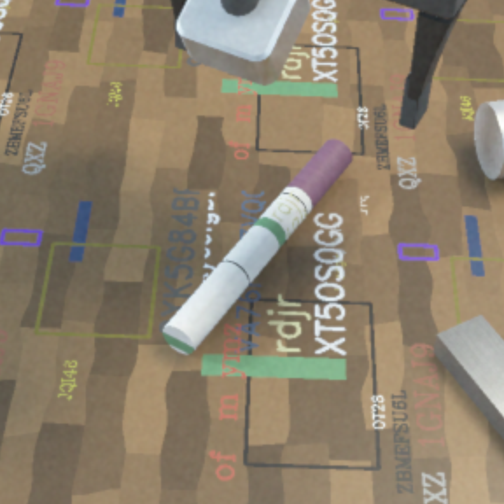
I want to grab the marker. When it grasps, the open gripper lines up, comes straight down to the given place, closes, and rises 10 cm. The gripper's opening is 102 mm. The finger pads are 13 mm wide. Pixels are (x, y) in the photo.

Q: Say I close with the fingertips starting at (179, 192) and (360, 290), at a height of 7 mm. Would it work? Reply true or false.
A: true
